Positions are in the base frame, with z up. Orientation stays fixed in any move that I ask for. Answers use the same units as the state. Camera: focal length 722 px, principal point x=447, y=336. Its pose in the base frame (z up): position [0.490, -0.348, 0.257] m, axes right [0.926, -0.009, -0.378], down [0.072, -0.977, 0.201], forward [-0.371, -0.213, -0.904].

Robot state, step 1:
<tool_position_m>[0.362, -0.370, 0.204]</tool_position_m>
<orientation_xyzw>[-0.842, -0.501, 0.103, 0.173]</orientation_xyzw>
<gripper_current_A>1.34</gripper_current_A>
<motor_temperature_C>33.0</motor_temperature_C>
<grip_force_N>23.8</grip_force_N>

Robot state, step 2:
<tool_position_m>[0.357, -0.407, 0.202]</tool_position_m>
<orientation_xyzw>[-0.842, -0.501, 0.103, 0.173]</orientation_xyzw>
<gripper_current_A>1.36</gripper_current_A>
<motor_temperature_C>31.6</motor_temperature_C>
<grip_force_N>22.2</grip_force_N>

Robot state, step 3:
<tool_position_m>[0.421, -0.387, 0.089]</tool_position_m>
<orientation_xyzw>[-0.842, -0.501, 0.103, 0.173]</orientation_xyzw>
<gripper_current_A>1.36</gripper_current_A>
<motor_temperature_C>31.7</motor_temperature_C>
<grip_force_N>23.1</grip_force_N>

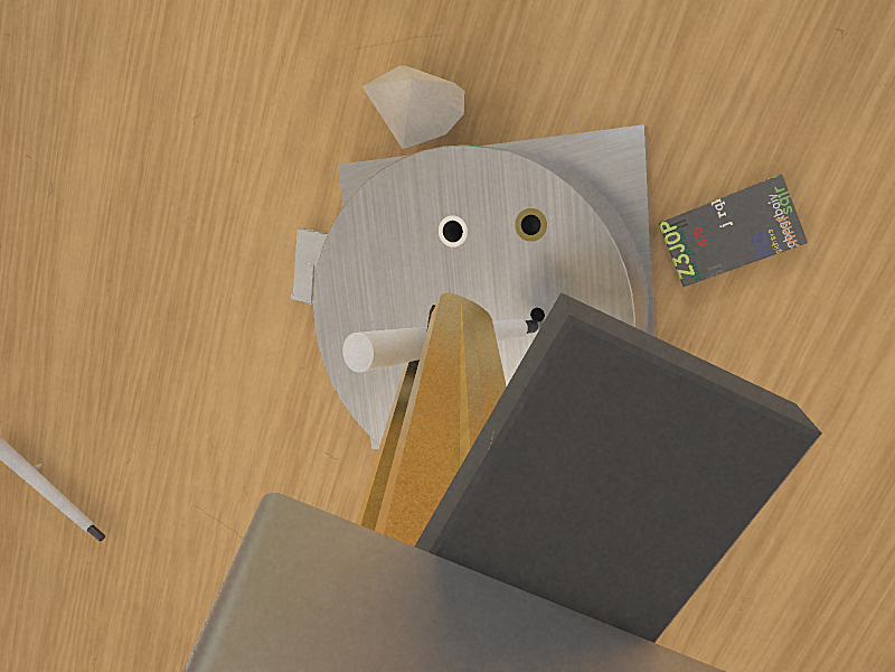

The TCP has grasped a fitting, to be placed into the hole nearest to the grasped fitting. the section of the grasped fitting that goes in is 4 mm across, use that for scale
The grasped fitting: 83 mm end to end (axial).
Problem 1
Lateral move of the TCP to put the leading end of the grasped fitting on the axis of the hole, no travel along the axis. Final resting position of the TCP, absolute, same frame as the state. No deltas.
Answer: [0.422, -0.384, 0.089]
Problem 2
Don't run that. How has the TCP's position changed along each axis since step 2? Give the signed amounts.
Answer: [0.064, 0.020, -0.113]
